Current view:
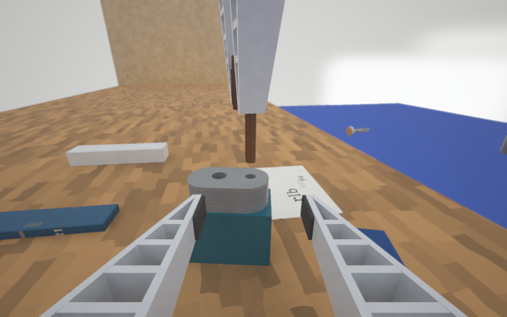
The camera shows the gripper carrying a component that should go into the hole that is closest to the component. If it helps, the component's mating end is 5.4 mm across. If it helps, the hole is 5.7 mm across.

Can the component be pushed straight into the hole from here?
Yes. It's lined up and straight, so guide it straight in.
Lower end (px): [250, 161]
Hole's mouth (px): [250, 176]
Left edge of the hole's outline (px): [245, 176]
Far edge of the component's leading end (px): [250, 159]
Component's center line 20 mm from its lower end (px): [250, 122]
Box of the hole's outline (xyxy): [245, 173, 255, 178]
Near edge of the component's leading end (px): [250, 163]
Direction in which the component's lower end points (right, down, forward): [-0.01, 0.92, 0.38]
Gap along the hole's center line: 8.7 mm
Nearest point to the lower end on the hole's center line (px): [250, 161]
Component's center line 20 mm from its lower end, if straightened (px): [250, 122]
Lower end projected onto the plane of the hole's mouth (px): [250, 176]
